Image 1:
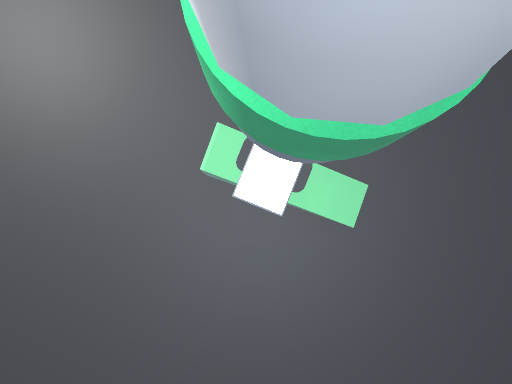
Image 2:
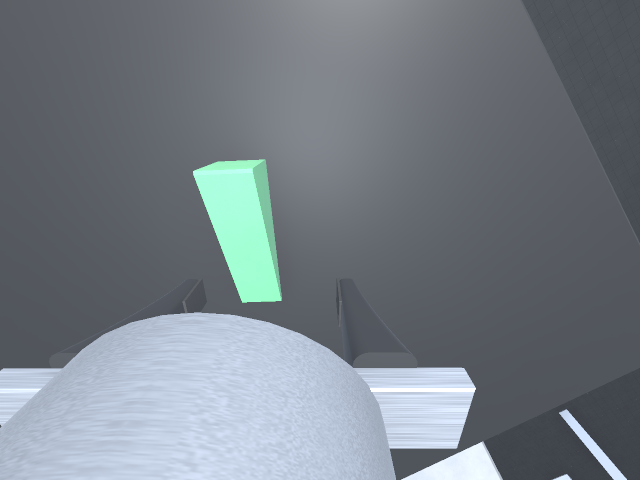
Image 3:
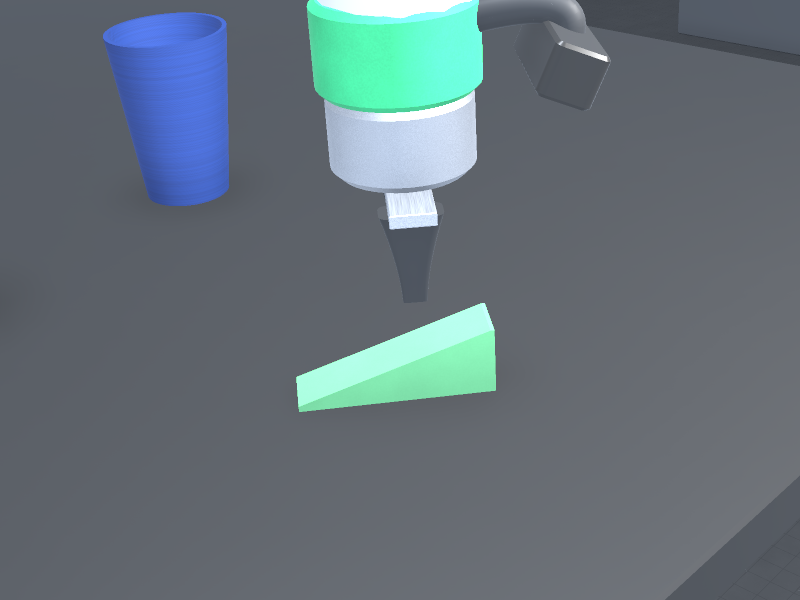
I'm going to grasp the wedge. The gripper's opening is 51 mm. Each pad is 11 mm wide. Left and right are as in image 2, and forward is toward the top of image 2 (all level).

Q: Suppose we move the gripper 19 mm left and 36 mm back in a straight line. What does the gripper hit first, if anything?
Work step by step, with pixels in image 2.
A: Path of the gripper's tip: (270, 290) to (233, 359)
Height above the table: 77 mm to 77 mm
Nothing is in the way.
Answer: Nothing
